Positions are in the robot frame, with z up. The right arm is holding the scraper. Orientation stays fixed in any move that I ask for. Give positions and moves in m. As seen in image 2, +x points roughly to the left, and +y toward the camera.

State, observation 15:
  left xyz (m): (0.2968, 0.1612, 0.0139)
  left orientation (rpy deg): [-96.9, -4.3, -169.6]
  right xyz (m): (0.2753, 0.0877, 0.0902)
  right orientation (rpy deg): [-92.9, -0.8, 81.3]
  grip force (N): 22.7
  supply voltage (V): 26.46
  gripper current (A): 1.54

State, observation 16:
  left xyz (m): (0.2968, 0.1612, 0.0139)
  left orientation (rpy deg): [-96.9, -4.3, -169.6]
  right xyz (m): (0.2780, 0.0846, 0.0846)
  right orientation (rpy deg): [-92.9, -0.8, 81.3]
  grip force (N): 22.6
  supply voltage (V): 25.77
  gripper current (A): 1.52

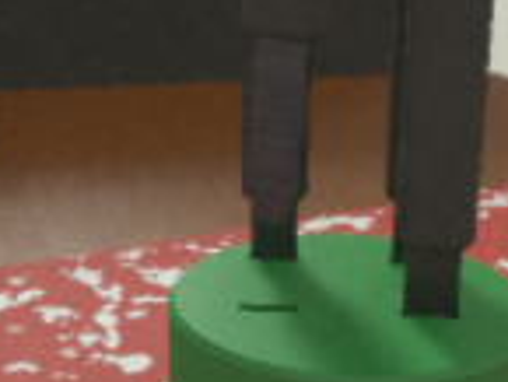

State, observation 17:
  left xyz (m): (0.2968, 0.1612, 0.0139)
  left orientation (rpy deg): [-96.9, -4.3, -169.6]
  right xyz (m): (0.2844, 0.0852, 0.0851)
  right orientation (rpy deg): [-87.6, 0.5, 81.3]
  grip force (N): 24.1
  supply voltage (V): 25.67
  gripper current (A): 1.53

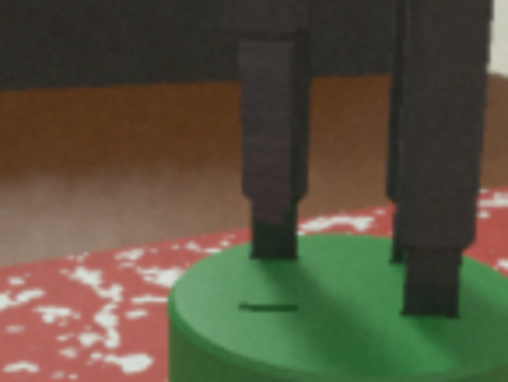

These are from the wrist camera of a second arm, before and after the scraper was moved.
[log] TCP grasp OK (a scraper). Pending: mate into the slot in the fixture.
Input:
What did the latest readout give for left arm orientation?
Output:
[-96.9, -4.3, -169.6]
